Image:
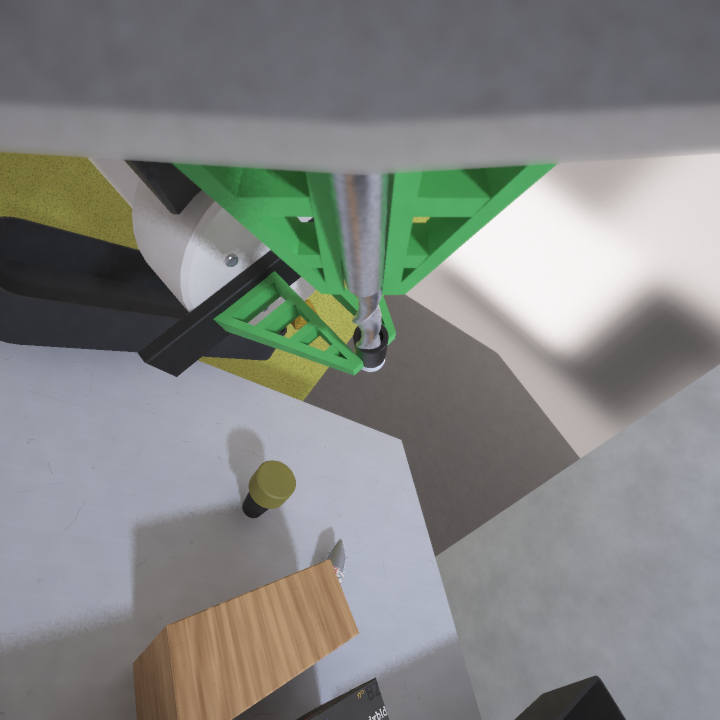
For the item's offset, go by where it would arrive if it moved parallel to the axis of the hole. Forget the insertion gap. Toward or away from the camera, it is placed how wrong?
Too much toward the camera

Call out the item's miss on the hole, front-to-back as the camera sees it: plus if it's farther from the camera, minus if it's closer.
-4.5 mm

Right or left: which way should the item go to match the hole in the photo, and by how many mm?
Right, 0.8 mm

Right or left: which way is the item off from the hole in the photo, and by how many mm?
Left, 0.8 mm
